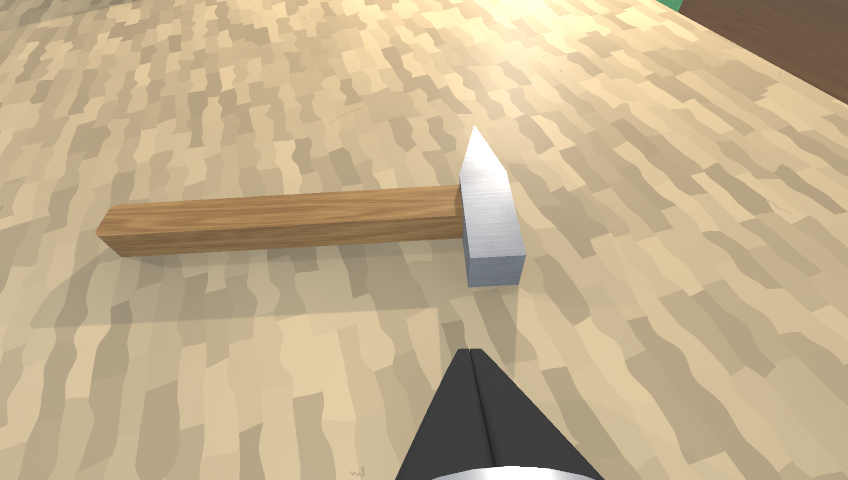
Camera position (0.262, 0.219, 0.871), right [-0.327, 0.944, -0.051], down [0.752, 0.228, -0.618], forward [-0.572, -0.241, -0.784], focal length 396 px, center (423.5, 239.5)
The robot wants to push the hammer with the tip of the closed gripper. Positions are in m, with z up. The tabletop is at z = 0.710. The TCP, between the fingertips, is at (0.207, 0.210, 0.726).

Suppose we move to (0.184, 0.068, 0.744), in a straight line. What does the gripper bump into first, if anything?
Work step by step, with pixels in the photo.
Path of the gripper's tip: (469, 363) to (181, 208)
Height above the table: 0.016 m to 0.034 m
Nothing is in the way.
Answer: Nothing

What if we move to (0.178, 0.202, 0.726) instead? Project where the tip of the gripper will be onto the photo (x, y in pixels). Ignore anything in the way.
(468, 293)

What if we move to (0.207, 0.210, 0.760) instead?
(474, 320)

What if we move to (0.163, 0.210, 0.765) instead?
(505, 209)
